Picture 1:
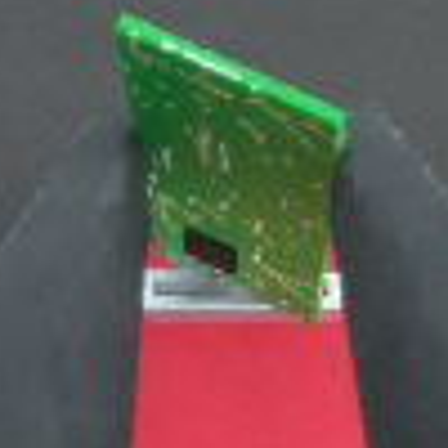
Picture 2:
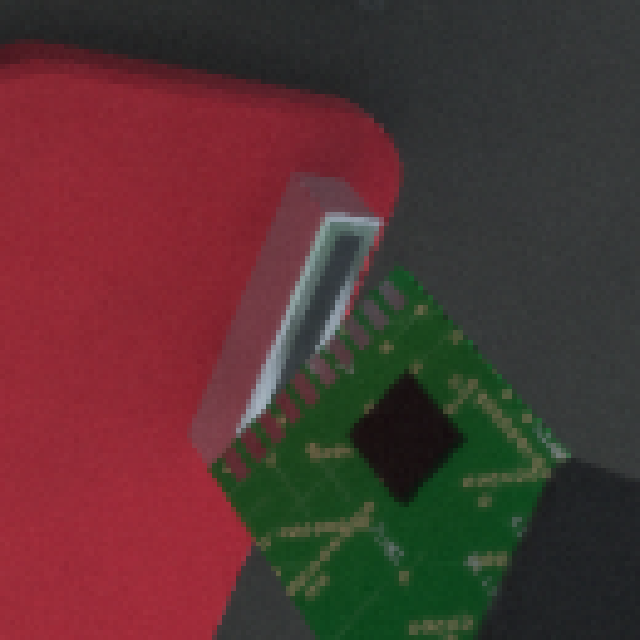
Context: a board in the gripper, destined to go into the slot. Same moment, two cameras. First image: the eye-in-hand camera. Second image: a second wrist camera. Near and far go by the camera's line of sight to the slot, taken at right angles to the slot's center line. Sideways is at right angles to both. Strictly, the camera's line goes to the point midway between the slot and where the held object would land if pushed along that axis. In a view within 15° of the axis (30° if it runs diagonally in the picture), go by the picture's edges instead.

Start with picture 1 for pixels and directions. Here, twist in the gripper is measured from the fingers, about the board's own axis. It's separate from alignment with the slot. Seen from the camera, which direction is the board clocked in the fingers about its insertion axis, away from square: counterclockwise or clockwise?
clockwise
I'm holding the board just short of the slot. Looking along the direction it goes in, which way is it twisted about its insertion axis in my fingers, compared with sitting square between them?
Clockwise
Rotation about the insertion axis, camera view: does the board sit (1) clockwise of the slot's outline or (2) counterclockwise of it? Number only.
1
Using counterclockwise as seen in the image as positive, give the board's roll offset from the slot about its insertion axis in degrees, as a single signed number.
-25
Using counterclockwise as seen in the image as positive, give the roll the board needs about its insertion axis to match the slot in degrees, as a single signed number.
25
